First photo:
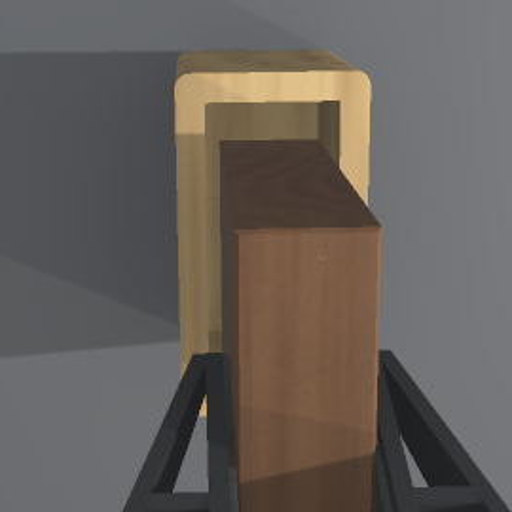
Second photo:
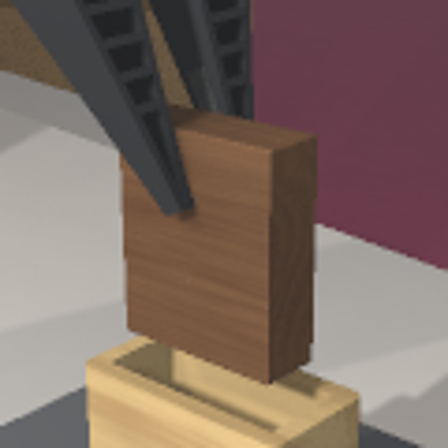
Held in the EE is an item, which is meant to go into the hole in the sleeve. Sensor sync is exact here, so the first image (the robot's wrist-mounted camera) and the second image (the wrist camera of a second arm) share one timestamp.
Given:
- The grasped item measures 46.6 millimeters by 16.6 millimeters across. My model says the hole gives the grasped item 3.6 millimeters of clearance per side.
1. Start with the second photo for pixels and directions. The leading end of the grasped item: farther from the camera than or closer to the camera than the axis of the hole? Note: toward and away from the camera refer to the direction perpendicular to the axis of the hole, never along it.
Farther
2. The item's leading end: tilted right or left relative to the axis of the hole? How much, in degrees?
0°
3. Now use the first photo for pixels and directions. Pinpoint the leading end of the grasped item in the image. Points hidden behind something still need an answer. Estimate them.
(268, 272)
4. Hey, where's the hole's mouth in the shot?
(272, 250)
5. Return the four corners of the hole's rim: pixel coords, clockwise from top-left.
(204, 102), (340, 100), (336, 387), (208, 390)
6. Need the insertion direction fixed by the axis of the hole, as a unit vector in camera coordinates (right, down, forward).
[-0.02, -0.22, 0.98]
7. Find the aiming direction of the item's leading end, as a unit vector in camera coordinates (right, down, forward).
[-0.02, -0.23, 0.97]
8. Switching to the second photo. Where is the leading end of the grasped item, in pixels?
(216, 346)
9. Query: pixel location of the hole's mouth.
(218, 378)
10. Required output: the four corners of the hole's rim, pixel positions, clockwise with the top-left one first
(109, 361), (172, 331), (334, 395), (271, 432)
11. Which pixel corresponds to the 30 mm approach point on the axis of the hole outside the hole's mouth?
(217, 267)
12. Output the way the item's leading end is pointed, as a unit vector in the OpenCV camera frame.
[0.04, 0.92, 0.40]
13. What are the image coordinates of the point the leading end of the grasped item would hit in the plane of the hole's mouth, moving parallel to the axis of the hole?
(216, 374)
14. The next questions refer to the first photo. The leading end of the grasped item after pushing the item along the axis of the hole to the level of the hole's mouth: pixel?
(265, 259)
